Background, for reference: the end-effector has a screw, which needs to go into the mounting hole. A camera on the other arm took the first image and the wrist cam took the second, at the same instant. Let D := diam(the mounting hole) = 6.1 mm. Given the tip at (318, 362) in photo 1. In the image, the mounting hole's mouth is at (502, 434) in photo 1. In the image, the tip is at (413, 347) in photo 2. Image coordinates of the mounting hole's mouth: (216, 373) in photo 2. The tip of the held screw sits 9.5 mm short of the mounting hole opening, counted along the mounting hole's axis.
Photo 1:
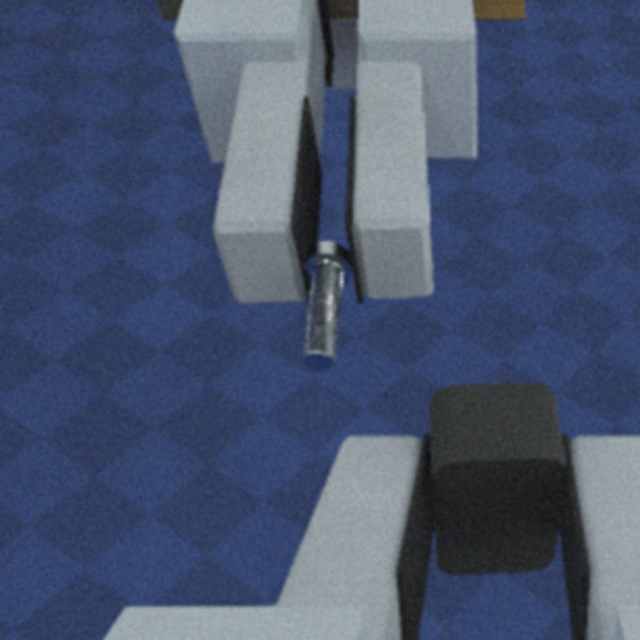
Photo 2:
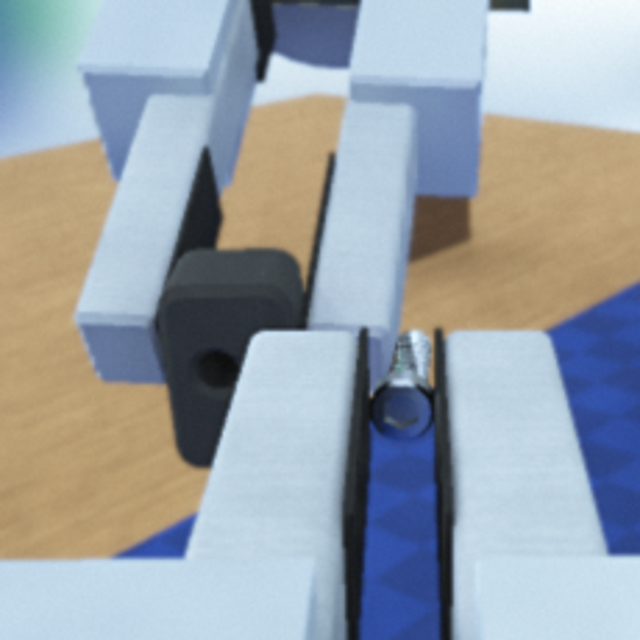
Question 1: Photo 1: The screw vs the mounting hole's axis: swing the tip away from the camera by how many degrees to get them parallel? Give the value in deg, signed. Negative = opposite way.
-6
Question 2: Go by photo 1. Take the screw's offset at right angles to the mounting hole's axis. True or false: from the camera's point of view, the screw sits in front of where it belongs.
True
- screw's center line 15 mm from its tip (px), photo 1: (326, 291)
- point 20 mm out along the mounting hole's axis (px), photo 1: (493, 348)
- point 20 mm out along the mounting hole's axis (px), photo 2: (192, 441)
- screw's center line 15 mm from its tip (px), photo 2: (406, 387)
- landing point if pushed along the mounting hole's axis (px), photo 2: (413, 319)
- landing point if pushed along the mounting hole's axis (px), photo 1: (315, 406)
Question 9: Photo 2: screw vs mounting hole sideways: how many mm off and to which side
26 mm, right
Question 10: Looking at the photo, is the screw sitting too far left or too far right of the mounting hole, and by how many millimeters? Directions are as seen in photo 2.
Too far right, 26 mm
